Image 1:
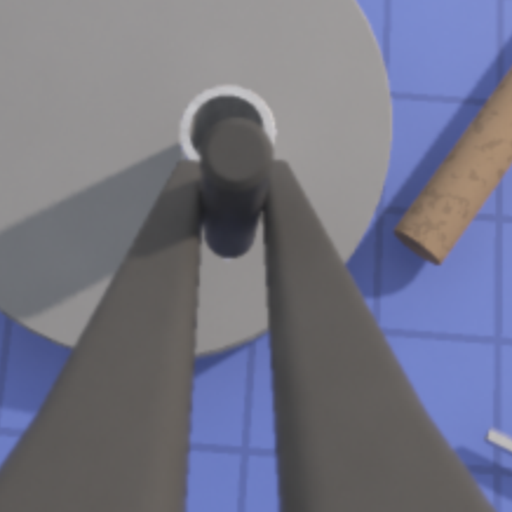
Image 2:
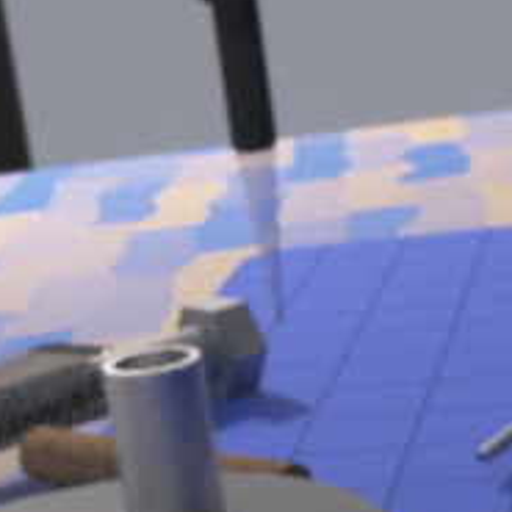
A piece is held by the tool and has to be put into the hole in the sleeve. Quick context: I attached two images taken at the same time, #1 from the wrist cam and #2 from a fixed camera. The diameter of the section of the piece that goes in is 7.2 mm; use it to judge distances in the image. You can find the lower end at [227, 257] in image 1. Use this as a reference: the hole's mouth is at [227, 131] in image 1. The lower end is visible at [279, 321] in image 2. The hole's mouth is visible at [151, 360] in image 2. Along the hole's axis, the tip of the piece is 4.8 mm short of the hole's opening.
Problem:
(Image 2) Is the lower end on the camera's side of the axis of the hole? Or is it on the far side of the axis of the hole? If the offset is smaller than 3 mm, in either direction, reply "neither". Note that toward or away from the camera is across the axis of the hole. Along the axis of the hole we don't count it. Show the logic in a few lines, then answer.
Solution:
Image 2: lower end at [279, 321], hole at [151, 360]
Image 1: lower end at [227, 257], hole at [227, 131]
Let g be the gap along the axis, d the offset away from image 2's camera, and s the offset to the right in image 2
s ≈ 25.3 mm
In image 2 it looks 3.5 mm out along the axis: 0.97 g + 0.24 d - 0.01 s = 3.5
In image 1 it looks 0.0 mm across the axis (right is positive): 0.99 d + 0.15 s = 0.0
Solving: g = 4.8 mm, d = -3.8 mm
Final answer: Camera's side
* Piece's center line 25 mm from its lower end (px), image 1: [229, 239]
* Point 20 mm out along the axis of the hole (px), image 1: [226, 107]
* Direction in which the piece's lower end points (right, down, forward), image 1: [-0.01, 0.31, 0.95]
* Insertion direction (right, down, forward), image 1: [0.00, 0.31, 0.95]
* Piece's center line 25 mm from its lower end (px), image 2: [261, 190]
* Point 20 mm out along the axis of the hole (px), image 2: [134, 257]
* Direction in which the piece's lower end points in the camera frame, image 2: [0.13, 0.94, 0.32]
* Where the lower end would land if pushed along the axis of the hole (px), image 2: [283, 345]
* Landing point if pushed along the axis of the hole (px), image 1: [227, 260]
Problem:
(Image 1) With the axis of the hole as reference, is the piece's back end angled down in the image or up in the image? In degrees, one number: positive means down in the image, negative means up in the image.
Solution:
0
